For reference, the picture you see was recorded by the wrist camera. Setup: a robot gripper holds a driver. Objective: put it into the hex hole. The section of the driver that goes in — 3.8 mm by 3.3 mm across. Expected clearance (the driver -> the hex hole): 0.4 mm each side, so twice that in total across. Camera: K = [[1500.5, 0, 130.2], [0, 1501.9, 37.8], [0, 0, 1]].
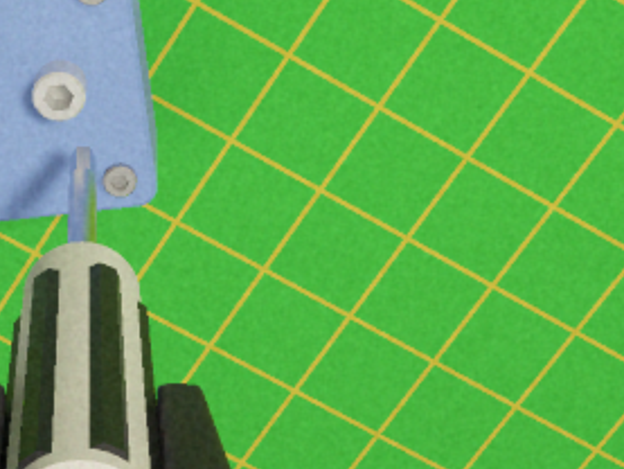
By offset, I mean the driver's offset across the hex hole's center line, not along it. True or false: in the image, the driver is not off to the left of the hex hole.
True
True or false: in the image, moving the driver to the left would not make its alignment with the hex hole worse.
True
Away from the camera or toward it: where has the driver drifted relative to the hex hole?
Away from it
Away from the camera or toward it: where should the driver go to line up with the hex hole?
Toward it
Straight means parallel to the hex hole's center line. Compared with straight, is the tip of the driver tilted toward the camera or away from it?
The tip is tilted 6° away from the camera.
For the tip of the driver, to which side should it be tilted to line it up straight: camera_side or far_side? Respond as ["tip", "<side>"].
["tip", "camera_side"]
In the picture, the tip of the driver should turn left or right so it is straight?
right
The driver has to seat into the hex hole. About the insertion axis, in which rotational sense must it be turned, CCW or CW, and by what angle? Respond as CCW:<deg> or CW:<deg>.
CCW:8
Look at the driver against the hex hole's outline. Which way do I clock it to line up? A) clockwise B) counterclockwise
B
